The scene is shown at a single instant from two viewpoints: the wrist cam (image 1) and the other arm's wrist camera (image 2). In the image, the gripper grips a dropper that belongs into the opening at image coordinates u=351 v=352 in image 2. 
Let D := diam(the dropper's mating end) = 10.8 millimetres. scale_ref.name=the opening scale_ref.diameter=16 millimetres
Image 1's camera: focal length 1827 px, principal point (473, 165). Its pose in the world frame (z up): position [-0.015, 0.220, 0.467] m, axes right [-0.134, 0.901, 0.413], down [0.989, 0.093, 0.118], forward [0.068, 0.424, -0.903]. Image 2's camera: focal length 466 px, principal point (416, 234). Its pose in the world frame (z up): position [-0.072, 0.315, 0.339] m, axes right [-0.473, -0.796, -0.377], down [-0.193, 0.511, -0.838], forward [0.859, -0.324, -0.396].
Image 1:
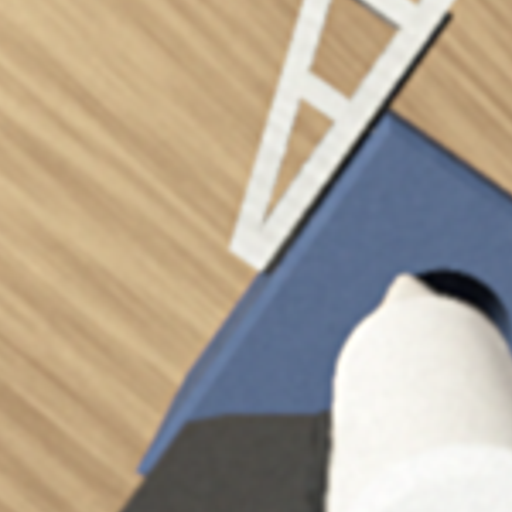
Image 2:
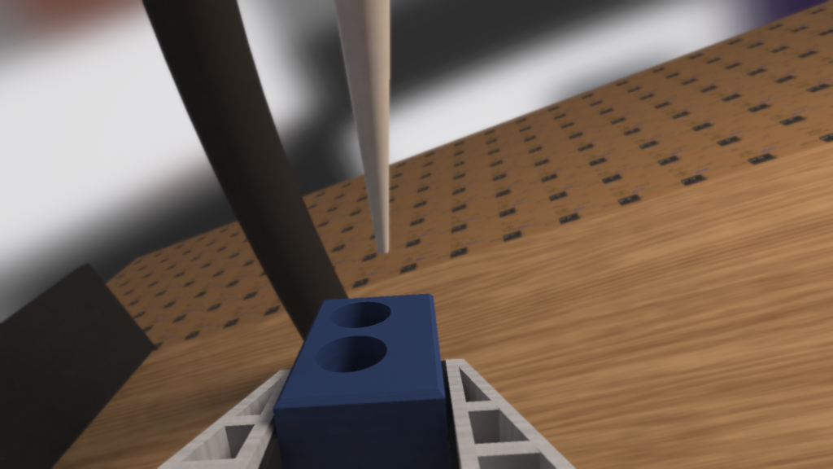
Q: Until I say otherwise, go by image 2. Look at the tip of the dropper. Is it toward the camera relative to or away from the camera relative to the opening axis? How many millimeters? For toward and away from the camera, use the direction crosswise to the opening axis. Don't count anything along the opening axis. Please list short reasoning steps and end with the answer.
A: Tip at (383, 252), opening at (351, 352)
Gap along the axis ≈ 24.3 mm
Pushed straight in, it lands at (392, 361)
Its miss has a component of 13.7 px toward the camera
Scale that way ≈ 2.33 px/mm
Offset = 13.7 / 2.33 = 5.9 mm
So: toward, 5.9 mm
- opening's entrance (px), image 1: (442, 338)
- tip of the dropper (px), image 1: (405, 286)
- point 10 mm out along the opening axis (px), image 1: (447, 353)
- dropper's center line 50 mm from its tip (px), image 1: (424, 377)
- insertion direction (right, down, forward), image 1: [-0.06, -0.07, 1.00]
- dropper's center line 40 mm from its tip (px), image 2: (364, 35)
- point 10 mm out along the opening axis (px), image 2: (346, 311)
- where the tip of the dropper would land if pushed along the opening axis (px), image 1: (399, 257)

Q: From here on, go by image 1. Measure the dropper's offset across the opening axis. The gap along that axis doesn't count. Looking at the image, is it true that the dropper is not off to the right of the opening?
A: Yes

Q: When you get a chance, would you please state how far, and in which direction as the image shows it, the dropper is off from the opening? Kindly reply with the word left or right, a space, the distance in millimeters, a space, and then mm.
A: left 4.9 mm
